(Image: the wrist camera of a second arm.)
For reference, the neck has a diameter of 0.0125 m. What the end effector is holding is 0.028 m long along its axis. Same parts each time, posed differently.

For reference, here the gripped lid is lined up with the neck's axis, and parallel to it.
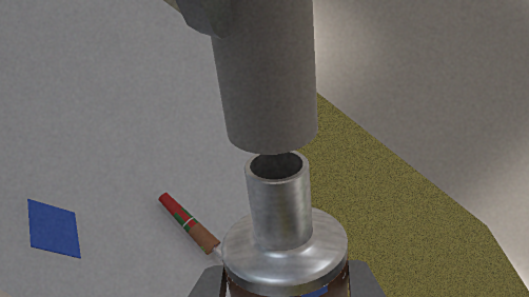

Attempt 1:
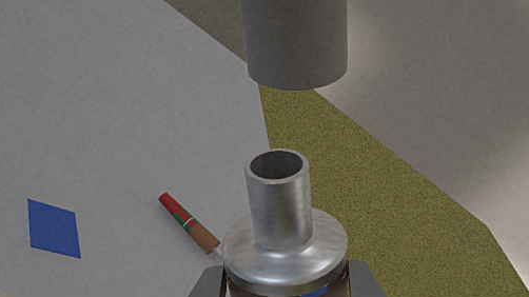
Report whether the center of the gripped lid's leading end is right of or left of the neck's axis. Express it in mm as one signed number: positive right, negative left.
5
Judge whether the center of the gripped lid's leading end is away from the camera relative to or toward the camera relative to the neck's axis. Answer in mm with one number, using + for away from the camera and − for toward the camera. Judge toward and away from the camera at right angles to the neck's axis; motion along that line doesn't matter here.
-2
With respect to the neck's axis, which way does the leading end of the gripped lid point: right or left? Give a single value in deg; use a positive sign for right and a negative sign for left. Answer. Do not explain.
0
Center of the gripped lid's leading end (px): x=297, y=69
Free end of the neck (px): x=276, y=164

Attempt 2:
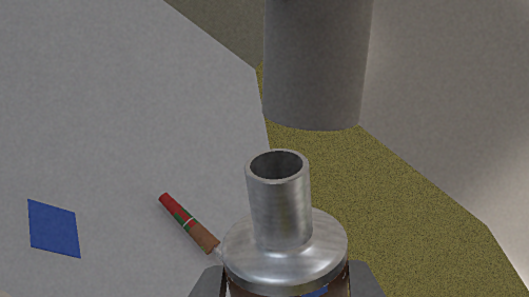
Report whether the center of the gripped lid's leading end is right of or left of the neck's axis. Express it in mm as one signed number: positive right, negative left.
7
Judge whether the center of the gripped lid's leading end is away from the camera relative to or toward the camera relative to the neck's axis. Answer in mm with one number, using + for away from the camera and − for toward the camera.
-6
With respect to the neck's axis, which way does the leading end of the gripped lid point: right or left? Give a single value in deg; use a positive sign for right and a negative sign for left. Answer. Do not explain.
-8
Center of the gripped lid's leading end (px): x=311, y=116
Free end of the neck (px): x=276, y=164

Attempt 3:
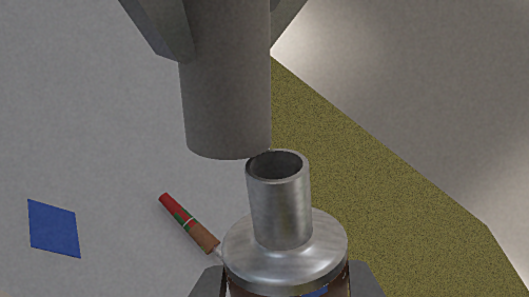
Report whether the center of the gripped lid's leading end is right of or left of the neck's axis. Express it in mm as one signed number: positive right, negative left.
-8
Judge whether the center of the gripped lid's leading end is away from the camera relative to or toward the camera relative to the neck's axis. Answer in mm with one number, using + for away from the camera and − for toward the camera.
7
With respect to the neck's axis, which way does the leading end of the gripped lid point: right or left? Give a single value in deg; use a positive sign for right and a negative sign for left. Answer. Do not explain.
-6
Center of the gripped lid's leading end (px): x=229, y=143
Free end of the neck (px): x=276, y=164

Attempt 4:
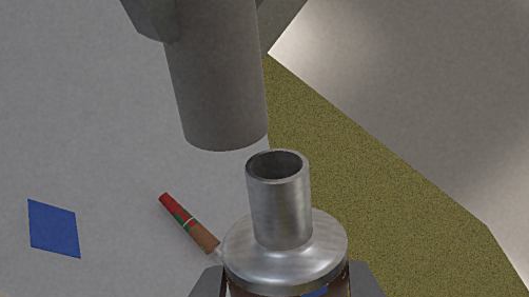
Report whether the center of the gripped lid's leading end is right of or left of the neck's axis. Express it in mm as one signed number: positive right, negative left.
-9
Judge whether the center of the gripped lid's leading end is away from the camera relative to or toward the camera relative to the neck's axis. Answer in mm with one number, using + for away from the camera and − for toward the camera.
8
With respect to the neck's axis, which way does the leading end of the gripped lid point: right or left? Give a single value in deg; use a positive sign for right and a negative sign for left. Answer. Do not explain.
0
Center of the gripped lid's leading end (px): x=227, y=130
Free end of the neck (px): x=276, y=164

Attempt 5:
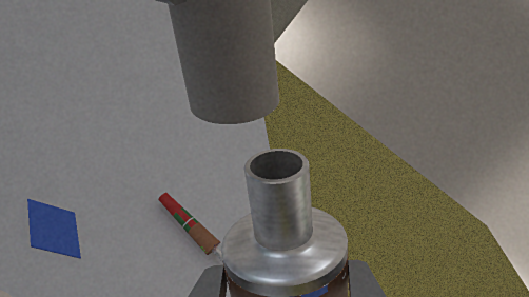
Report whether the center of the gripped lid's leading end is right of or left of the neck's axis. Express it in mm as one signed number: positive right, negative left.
-6
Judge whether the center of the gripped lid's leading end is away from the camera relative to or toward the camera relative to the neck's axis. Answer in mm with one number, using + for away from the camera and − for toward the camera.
6
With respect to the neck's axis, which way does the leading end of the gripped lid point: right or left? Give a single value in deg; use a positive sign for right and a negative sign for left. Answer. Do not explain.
0
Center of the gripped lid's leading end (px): x=235, y=103
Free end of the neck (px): x=276, y=164
